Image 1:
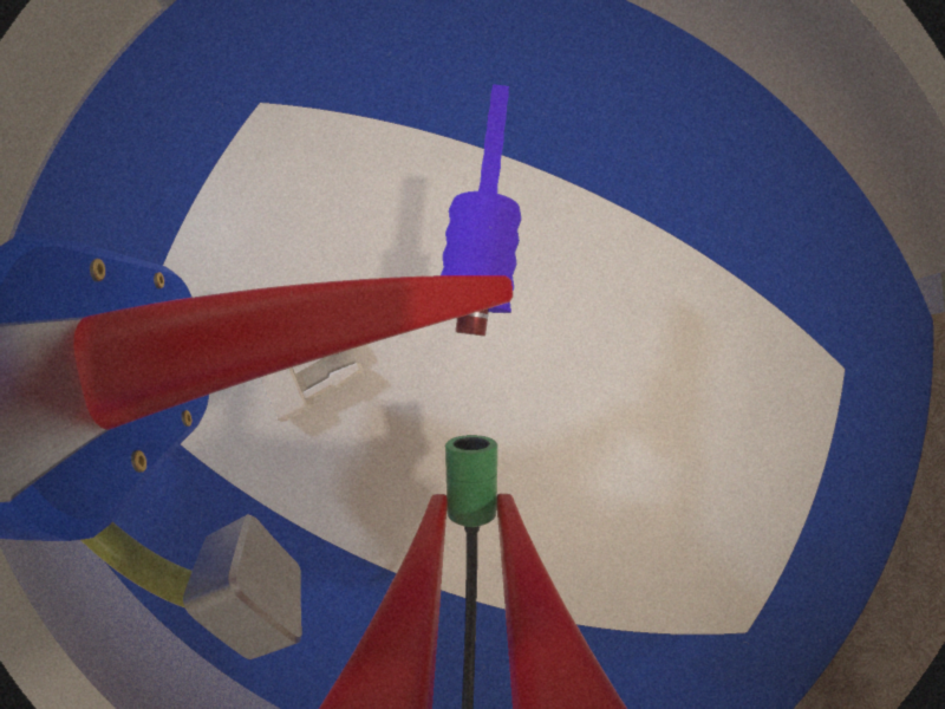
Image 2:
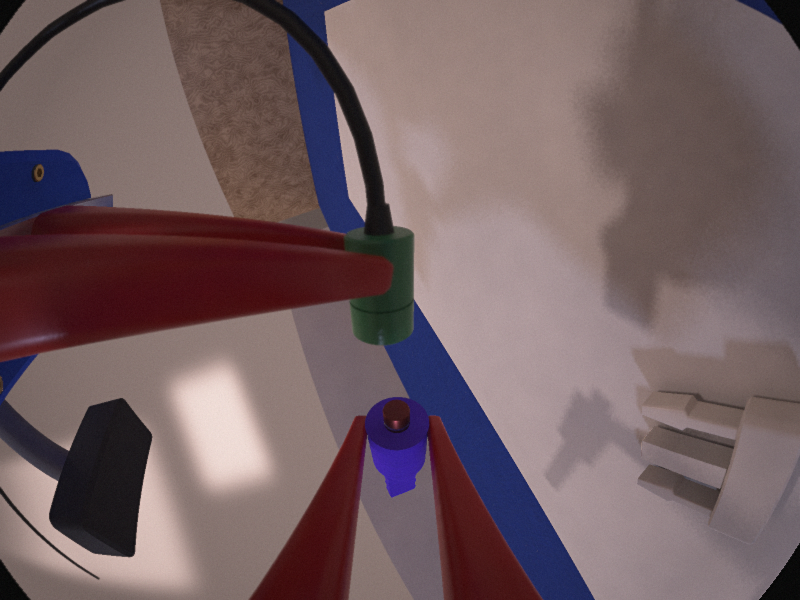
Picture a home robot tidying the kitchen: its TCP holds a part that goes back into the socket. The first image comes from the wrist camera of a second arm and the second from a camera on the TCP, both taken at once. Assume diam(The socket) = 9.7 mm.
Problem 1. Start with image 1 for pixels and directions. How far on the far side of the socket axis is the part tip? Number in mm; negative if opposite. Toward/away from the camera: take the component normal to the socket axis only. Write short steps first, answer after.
Image 1: tip at (470, 334), socket at (471, 443)
Image 2: tip at (396, 409), socket at (382, 328)
Let g be the gap along the axis, d the offset away from image 1's camera, and s the offset to the right in image 1
s ≈ -0.1 mm
In image 1 it looks 29.4 mm out along the axis: 0.93 g + 0.37 d = 29.4
In image 2 it looks 2.9 mm across the axis (right is positive): 0.94 d - 0.33 s = 2.9
Solving: g = 30.4 mm, d = 3.1 mm
Answer: 3.1
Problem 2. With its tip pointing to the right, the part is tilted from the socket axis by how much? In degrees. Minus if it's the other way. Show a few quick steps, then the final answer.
Tip at (470, 334)
50 mm back along its center line: (490, 168)
If it were straight, that would be at (468, 162)
The difference has a component of 22.7 px to the right
At about 3.42 px/mm, that's 22.7 / 3.42 = 6.6 mm
Its back end leans asin(6.6 / 50) = 8° that way, so its tip points to the left
Answer: -8
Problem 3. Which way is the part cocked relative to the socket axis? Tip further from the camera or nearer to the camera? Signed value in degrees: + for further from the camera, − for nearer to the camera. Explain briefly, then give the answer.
Tip at (470, 334)
50 mm back along its center line: (490, 168)
If it were straight, that would be at (468, 162)
The difference has a component of 5.0 px further from the camera
At about 1.34 px/mm, that's 5.0 / 1.34 = 3.7 mm
Its back end leans asin(3.7 / 50) = 4° that way, so its tip points nearer to the camera
Answer: -4
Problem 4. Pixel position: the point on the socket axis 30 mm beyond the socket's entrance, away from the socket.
(470, 336)
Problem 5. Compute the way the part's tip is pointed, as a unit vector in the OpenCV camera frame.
[-0.12, 0.99, 0.03]
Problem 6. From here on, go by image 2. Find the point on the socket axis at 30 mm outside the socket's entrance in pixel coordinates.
(387, 411)
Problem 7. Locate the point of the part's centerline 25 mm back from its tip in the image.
(398, 445)
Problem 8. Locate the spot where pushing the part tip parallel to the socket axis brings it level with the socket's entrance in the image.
(394, 326)
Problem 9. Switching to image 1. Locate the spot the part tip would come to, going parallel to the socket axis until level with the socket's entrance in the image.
(471, 439)
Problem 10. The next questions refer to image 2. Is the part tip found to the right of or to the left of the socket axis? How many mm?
2.8 mm right
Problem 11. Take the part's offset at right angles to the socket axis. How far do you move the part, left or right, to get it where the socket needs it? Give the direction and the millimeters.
2.8 mm left
